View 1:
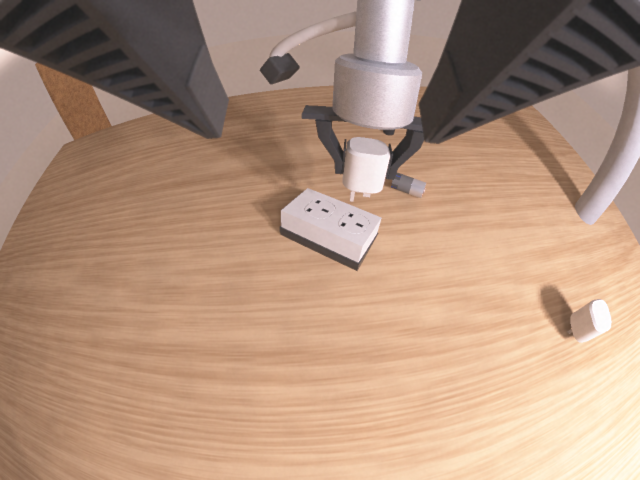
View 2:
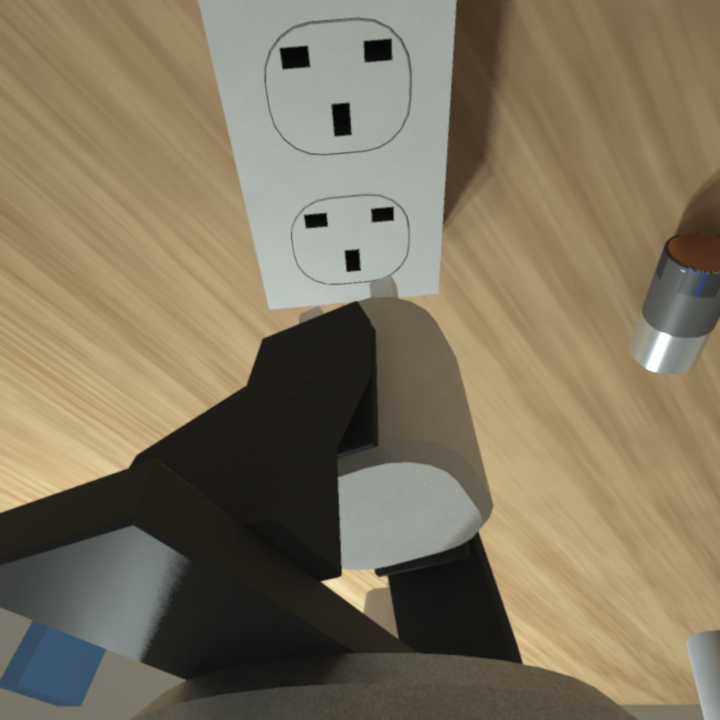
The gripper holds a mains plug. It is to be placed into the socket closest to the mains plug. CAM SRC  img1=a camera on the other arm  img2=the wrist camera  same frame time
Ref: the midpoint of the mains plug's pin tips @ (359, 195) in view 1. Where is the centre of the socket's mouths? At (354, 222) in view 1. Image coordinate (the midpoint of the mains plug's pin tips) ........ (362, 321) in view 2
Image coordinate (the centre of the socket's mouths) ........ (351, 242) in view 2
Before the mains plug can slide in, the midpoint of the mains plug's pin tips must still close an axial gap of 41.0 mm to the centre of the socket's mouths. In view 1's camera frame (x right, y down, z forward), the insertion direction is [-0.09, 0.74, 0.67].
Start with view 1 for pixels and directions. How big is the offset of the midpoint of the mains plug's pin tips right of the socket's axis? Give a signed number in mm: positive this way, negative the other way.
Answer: +0.1
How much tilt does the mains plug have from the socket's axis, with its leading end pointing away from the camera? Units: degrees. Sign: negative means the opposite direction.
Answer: +2
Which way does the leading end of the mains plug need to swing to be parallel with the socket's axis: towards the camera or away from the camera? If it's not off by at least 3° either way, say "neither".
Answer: neither
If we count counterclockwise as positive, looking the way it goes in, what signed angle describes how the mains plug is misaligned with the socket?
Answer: 24°
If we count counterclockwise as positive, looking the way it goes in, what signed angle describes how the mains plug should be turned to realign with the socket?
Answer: -24°
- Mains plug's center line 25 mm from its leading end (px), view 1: (363, 177)
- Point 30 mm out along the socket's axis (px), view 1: (358, 203)
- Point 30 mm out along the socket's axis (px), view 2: (358, 297)
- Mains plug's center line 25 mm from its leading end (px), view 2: (367, 385)
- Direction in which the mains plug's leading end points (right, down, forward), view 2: [-0.05, -0.71, 0.70]
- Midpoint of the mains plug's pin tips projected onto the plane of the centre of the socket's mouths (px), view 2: (352, 242)
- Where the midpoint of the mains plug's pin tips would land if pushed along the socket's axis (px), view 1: (354, 222)
